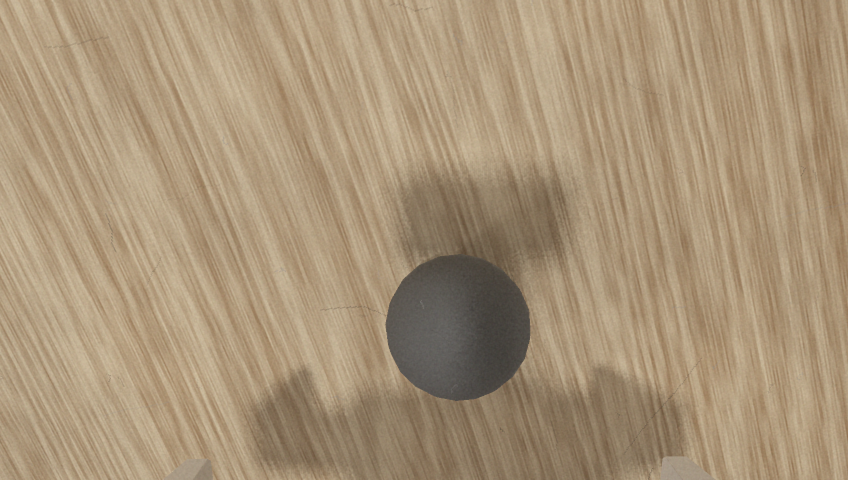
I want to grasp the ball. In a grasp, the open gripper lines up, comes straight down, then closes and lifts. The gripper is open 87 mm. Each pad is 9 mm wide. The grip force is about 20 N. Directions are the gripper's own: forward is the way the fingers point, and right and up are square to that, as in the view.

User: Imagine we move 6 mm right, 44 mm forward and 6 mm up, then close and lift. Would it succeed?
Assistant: No
